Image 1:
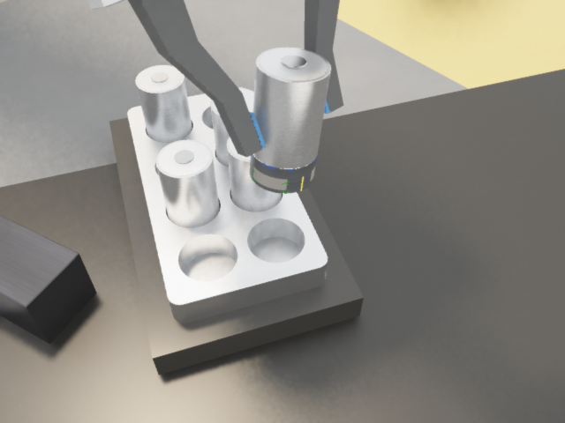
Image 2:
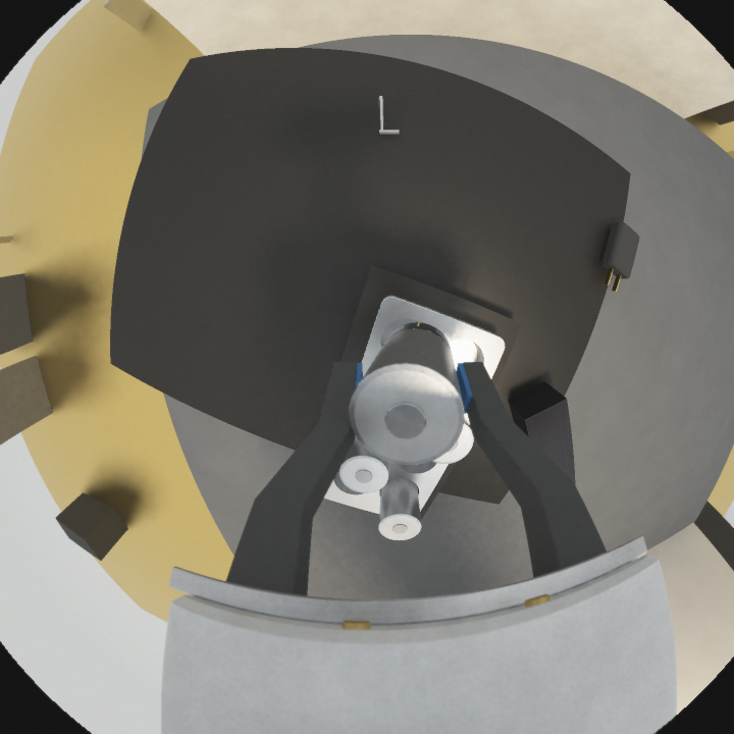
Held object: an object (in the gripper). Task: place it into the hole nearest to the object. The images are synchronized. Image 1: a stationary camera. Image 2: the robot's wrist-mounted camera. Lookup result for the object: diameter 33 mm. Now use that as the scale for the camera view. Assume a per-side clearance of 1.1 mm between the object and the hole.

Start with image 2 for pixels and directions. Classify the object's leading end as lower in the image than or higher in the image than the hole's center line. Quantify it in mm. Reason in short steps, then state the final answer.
Tip at (417, 356), hole at (406, 343)
Gap along the axis ≈ 62.8 mm
Pushed straight in, it lands at (409, 332)
Its miss has a component of 11.4 px up in the image
Scale that way ≈ 1.42 px/mm
Offset = 11.4 / 1.42 = 8.0 mm
Answer: 8.0 mm higher
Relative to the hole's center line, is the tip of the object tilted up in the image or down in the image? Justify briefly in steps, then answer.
Tip at (417, 356)
50 mm back along its center line: (408, 402)
If it were straight, that would be at (430, 398)
The difference has a component of 4.7 px down in the image
At about 2.92 px/mm, that's 4.7 / 2.92 = 1.6 mm
Its back end leans asin(1.6 / 50) = 2° that way, so its tip points up in the image
Answer: Up
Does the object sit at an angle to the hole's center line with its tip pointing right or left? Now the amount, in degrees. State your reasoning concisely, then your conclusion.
Tip at (417, 356)
50 mm back along its center line: (408, 402)
If it were straight, that would be at (430, 398)
The difference has a component of 21.3 px left
At about 3.17 px/mm, that's 21.3 / 3.17 = 6.7 mm
Its back end leans asin(6.7 / 50) = 8° that way, so its tip points right
Answer: 8° right
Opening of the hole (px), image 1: (276, 239)
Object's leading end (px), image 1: (281, 173)
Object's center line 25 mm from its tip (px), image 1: (286, 132)
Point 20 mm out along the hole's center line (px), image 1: (275, 217)
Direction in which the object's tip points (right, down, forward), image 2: [0.19, -0.31, 0.93]
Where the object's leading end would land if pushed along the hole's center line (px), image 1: (281, 249)
